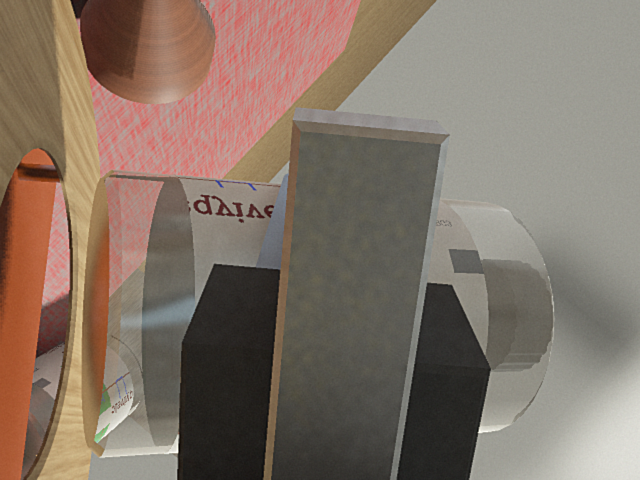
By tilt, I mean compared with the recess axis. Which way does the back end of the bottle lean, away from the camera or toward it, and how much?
Away from the camera, 15.2 degrees.

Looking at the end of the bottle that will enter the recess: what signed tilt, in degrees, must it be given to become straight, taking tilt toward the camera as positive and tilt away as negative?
-15.2°

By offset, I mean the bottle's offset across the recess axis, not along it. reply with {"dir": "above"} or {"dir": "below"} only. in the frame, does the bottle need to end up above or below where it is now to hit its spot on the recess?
{"dir": "below"}

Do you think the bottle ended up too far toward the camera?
No

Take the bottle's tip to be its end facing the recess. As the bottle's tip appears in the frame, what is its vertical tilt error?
Tip tilted down

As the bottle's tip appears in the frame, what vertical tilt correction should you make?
Tip tilted up
